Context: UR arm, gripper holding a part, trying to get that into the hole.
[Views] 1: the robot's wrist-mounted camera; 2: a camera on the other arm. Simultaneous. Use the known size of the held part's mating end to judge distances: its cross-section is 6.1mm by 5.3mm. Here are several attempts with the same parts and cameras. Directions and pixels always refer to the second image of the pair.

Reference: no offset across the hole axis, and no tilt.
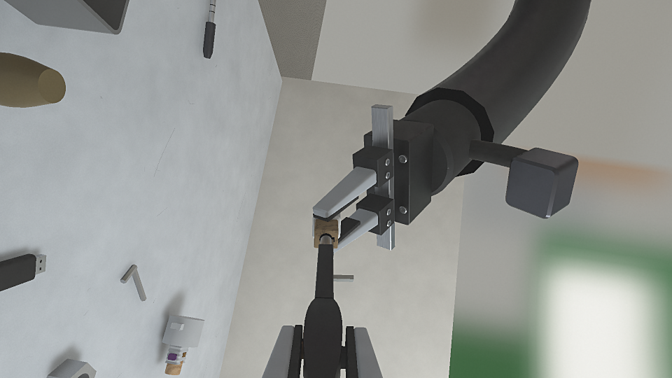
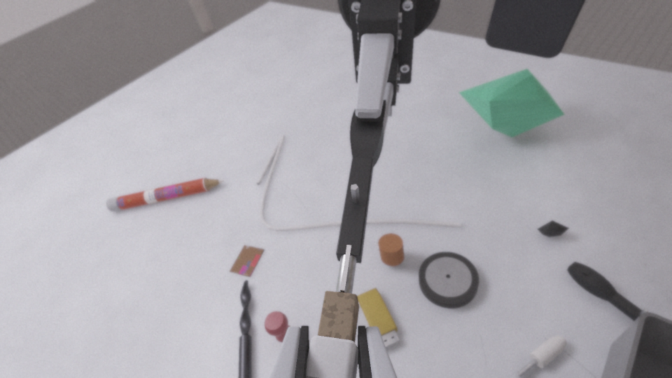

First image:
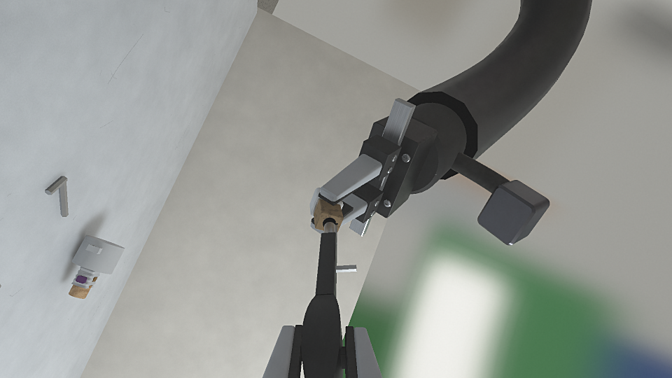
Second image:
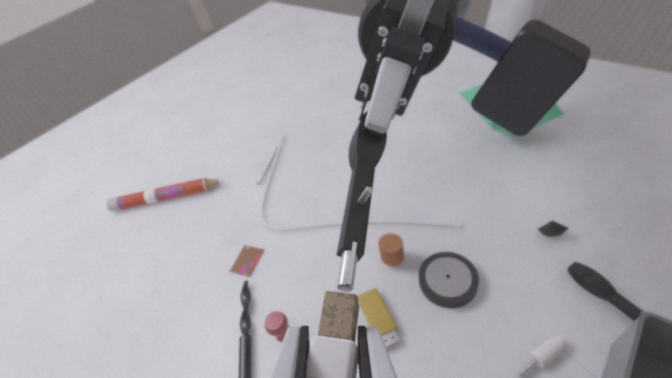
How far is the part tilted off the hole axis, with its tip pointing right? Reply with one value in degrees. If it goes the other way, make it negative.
-1
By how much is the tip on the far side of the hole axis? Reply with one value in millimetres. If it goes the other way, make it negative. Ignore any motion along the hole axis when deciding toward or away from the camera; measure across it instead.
0
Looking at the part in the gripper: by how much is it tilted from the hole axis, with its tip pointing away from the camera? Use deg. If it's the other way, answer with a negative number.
-7
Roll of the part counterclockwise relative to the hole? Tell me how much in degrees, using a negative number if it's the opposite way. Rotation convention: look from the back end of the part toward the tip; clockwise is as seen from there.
25
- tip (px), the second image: (344, 288)
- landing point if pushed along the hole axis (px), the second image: (343, 298)

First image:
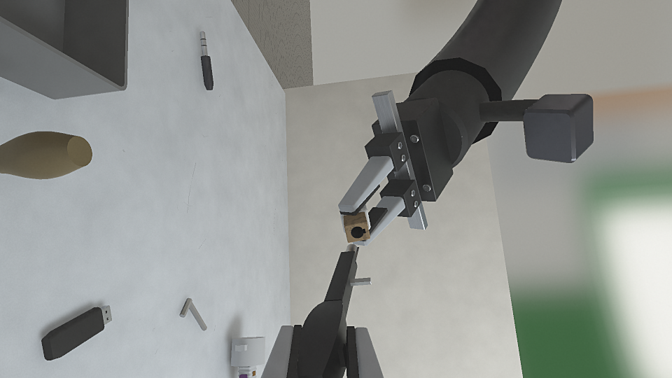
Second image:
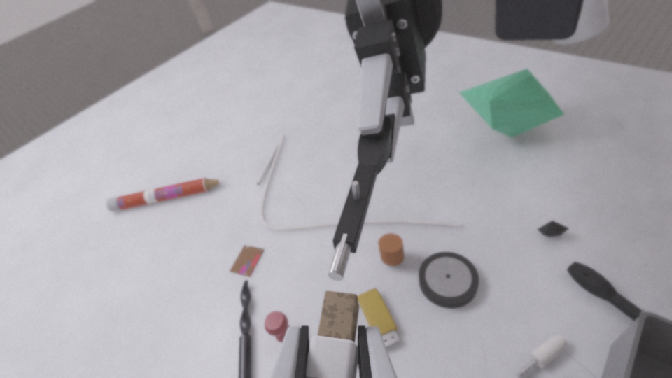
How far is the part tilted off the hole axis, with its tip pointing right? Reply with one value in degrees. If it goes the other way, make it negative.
-7
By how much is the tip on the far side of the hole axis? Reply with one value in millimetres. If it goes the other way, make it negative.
4
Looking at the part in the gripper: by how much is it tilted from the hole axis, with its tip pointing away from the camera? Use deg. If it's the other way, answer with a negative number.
-8
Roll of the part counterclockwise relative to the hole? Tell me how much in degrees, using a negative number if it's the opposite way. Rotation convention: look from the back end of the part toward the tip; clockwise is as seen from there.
-2
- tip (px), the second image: (335, 276)
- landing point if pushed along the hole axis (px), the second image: (331, 300)
